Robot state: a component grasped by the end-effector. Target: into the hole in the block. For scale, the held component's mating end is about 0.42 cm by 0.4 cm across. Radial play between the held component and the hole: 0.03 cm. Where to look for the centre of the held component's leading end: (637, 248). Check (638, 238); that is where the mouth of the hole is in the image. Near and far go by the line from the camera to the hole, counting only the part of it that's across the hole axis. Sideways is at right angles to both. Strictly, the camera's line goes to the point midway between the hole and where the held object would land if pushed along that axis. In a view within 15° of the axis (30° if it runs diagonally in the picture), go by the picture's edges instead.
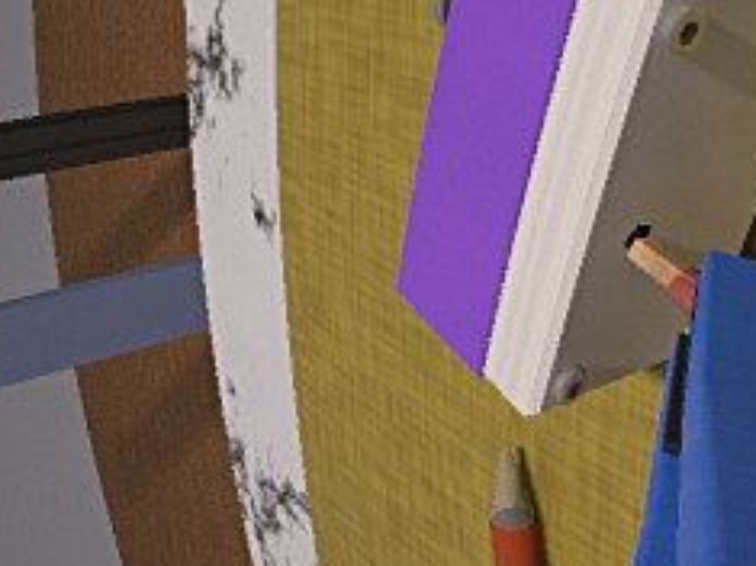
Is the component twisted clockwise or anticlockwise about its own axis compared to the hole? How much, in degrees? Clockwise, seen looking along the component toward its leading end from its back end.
Can't tell exactly from this view: somewhere between 9.0° clockwise and 38.0° anticlockwise. I'd look again from closer, or from another side.

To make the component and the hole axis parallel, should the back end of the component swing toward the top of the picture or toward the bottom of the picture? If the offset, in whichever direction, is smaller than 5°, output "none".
none

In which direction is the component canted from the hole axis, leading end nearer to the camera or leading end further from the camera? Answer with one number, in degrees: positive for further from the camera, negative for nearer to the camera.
-1.7

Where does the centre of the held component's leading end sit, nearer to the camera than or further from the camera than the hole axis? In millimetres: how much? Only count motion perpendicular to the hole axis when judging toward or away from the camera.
further, 1.3 mm

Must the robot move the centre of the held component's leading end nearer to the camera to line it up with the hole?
yes
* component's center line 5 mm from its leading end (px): (663, 268)
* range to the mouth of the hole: 13.3 cm
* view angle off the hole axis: 58.7°

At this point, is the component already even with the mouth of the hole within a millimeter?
yes
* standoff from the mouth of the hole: 0.2 mm
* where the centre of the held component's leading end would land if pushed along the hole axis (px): (636, 247)
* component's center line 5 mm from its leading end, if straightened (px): (662, 269)
